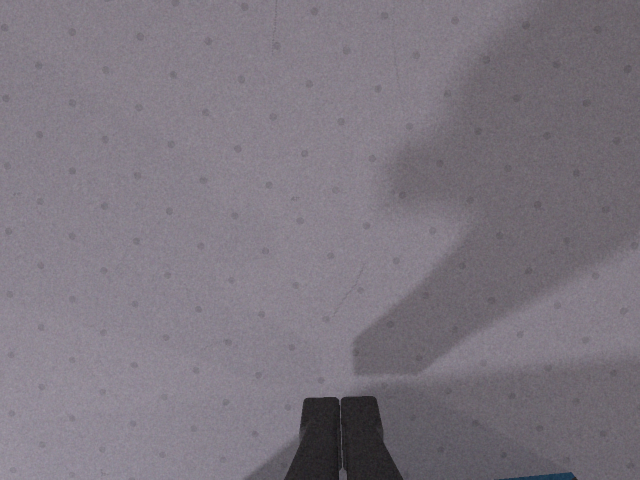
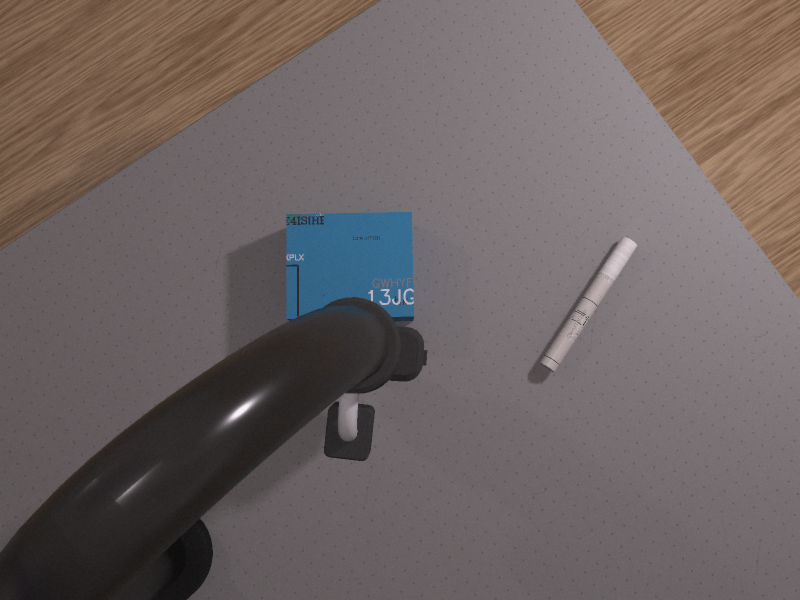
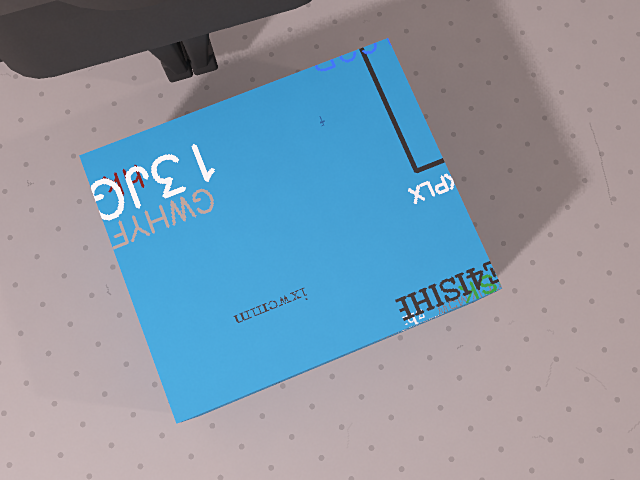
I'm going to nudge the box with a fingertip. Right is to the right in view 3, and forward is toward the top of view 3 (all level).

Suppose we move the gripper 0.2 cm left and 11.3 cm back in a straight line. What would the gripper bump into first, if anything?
The box
